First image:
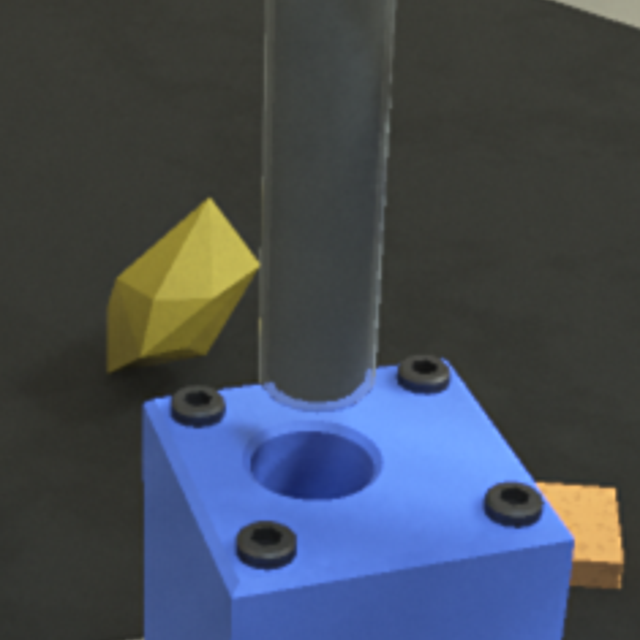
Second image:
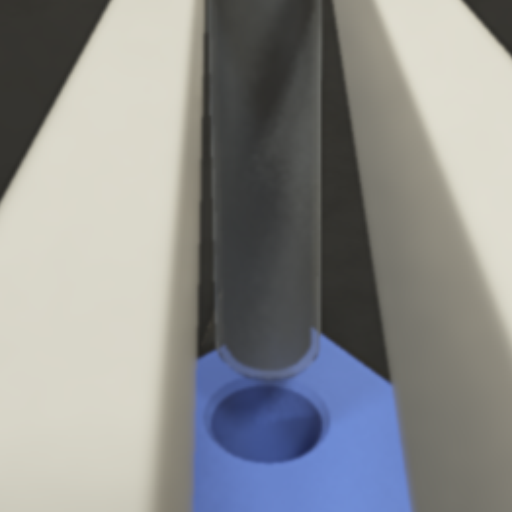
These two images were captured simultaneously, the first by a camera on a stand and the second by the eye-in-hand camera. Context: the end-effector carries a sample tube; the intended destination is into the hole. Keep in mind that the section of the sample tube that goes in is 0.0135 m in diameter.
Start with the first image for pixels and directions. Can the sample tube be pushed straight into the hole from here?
Yes. It's lined up and straight, so slide it straight in.
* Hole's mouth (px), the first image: (312, 459)
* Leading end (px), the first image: (316, 384)
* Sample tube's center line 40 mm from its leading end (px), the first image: (328, 66)
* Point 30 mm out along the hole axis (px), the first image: (323, 237)
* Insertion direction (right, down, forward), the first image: [-0.04, 0.86, 0.51]
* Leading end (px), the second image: (267, 350)
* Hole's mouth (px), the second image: (266, 417)
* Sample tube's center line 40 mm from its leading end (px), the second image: (265, 70)
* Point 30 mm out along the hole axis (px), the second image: (265, 219)
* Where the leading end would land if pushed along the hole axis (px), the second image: (268, 416)
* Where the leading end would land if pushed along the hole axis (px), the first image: (312, 458)
